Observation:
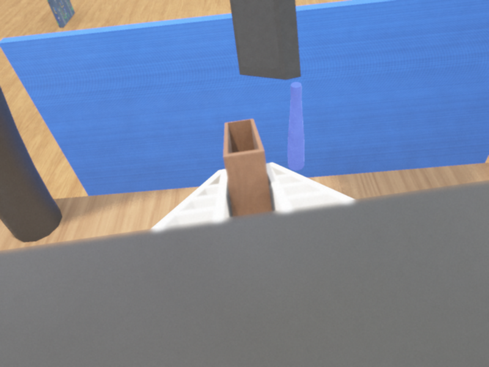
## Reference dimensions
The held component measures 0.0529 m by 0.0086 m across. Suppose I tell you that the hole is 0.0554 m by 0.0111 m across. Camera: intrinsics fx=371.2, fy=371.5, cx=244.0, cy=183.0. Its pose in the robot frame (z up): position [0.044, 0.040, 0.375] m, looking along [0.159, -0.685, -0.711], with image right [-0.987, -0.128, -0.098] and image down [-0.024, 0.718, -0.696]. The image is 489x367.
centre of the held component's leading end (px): [267, 75]
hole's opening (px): [240, 133]
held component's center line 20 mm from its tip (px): [262, 36]
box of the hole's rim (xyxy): [227, 119, 259, 153]
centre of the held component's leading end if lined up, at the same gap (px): [235, 93]
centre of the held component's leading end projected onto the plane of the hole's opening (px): [270, 106]

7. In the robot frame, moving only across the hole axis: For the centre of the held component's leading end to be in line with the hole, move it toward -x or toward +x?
+x

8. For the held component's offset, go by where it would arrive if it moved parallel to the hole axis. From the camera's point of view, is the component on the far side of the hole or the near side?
The far side

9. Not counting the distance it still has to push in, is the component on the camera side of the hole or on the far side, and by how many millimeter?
On the far side, 56.3 mm.

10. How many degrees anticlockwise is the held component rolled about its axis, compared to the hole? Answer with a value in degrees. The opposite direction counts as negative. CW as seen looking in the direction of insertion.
23

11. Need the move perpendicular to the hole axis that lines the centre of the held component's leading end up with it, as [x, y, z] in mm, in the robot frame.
[7.1, 53.2, 23.2]

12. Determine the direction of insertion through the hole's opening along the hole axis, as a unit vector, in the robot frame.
[-0.10, 0.41, -0.91]

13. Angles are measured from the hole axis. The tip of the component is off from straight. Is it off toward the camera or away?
away

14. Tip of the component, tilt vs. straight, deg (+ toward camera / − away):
-2°
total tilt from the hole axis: 2 deg
